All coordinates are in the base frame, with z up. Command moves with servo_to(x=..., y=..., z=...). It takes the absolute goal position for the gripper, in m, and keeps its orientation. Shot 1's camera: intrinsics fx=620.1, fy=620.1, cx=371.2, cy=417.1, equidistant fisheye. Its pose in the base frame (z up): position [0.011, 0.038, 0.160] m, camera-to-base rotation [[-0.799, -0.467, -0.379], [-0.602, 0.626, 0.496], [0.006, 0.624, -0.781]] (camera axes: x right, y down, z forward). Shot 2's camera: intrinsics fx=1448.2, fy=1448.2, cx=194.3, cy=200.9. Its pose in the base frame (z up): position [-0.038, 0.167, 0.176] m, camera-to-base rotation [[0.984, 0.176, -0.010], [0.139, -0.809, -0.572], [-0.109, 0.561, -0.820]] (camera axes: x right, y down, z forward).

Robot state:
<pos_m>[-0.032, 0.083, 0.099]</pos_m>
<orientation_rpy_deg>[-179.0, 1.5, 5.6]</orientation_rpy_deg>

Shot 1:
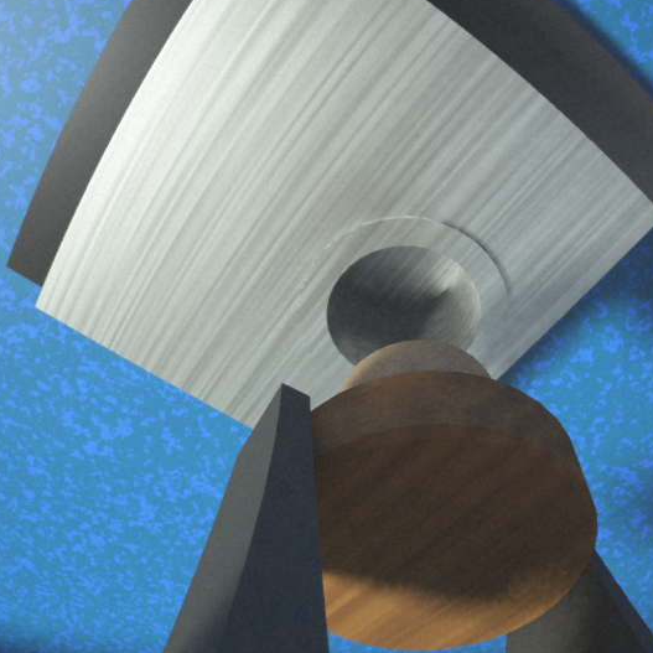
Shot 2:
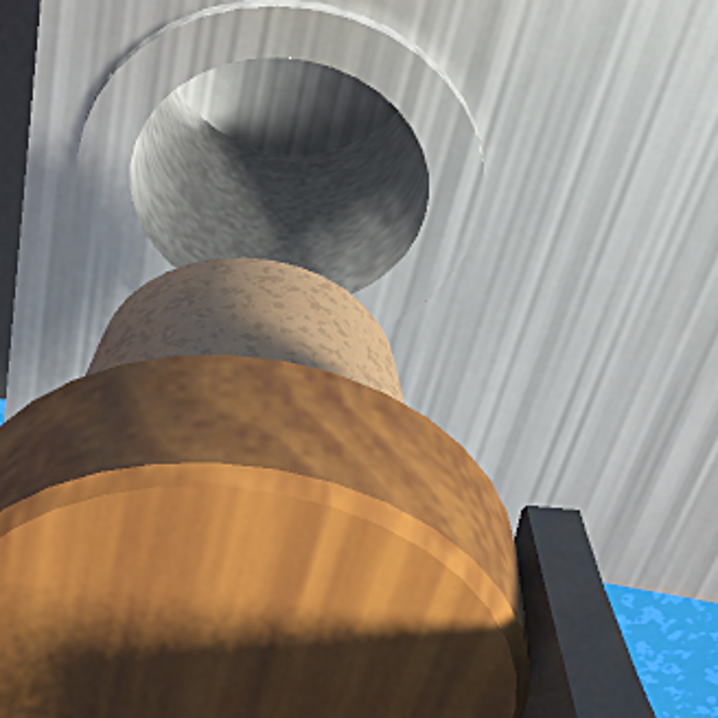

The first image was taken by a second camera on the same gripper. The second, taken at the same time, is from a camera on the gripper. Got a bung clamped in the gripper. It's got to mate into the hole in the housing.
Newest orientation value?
[-179.0, 1.5, 5.6]

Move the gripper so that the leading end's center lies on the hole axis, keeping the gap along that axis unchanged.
servo_to(x=-0.031, y=0.083, z=0.099)

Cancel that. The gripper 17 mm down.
servo_to(x=-0.032, y=0.083, z=0.082)
